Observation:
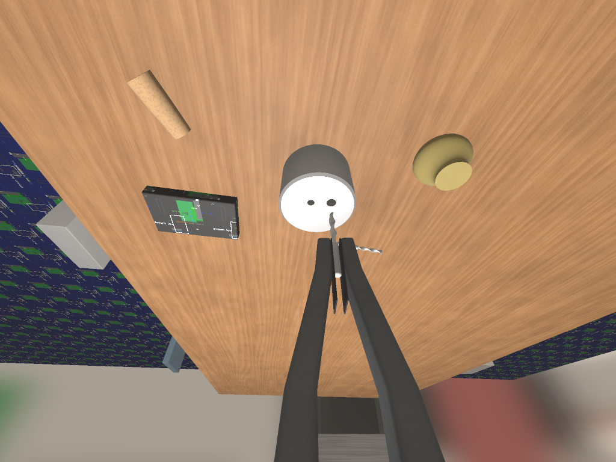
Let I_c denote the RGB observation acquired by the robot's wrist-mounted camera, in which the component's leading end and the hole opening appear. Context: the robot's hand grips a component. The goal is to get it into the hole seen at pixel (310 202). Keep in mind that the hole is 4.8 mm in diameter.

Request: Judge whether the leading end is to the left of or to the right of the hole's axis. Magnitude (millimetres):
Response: right, 14 mm

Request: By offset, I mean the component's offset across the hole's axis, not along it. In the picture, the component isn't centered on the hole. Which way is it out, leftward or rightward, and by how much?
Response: Rightward, 14 mm

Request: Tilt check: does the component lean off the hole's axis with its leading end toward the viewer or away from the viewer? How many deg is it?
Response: away, 3 deg

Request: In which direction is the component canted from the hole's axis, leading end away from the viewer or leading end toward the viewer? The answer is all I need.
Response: away

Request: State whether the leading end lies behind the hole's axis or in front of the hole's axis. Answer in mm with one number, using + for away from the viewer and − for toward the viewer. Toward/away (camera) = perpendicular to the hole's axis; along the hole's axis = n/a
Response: +11

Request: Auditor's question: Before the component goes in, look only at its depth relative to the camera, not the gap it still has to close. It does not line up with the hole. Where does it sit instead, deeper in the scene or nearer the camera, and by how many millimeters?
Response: Deeper in the scene, 11 mm

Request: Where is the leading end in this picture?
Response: [331, 214]

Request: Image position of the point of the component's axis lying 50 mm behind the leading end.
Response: [337, 270]

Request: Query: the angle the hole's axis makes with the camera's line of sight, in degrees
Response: 40 deg

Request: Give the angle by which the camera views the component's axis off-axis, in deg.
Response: 40 deg

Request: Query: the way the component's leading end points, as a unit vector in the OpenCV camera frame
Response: [0.01, -0.70, 0.72]

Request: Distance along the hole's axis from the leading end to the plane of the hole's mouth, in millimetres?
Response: 1 mm

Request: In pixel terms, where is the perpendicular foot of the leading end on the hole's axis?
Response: [310, 204]

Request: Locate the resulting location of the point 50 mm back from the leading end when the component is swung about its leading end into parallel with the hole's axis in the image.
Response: [337, 272]

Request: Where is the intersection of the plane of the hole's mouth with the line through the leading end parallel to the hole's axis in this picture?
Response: [331, 212]

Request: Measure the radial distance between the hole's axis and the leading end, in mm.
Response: 18 mm
